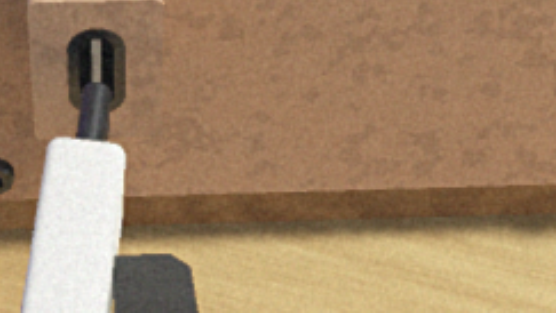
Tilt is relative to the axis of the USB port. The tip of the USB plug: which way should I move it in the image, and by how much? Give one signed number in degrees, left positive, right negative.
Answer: 9°

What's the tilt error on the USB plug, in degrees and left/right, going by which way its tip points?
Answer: 9° right

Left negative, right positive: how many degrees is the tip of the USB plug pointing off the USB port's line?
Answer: 9°

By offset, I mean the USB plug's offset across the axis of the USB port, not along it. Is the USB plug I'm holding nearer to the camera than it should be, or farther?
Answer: It's farther than it should be.

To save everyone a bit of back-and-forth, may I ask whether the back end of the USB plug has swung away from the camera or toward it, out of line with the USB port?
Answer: Away
